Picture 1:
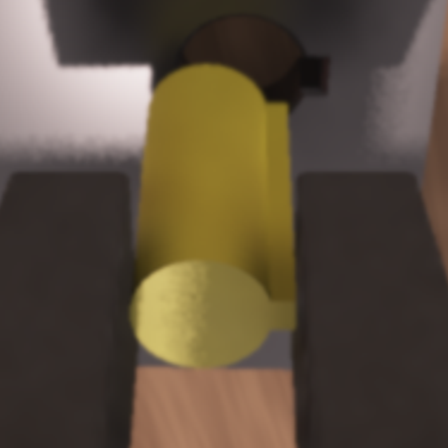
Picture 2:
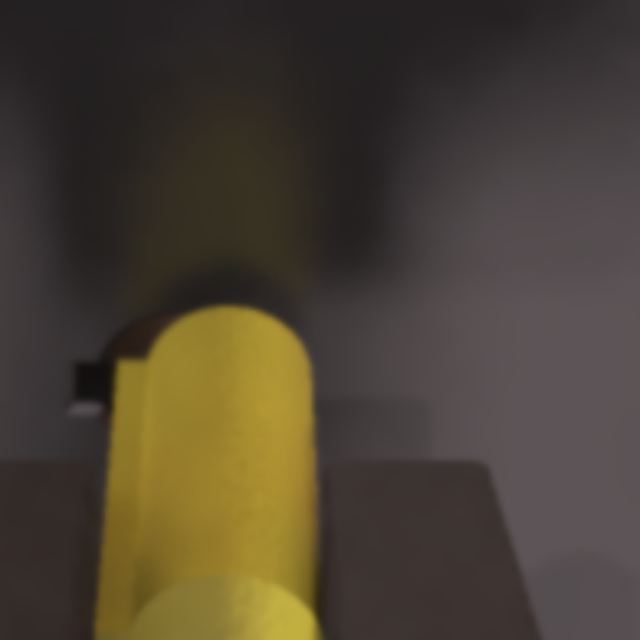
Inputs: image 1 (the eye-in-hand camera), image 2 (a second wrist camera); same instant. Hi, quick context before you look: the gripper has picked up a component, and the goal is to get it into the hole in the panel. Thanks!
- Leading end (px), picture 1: (207, 116)
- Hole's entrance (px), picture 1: (241, 74)
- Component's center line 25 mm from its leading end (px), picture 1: (201, 307)
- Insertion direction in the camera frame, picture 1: [0.00, -0.66, 0.75]
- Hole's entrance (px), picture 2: (182, 390)
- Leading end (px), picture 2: (228, 378)
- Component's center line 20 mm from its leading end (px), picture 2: (226, 580)
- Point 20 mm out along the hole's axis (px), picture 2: (174, 586)
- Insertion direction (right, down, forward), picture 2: [0.00, -0.66, 0.75]
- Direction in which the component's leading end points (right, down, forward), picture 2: [0.00, -0.66, 0.75]
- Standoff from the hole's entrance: 2.6 mm
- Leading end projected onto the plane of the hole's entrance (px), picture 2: (228, 355)
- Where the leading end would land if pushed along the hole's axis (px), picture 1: (207, 100)
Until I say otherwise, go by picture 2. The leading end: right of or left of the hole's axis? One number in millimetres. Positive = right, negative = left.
2.8
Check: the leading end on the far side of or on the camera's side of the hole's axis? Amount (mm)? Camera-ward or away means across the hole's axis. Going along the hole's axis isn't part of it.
Camera's side, 2.6 mm
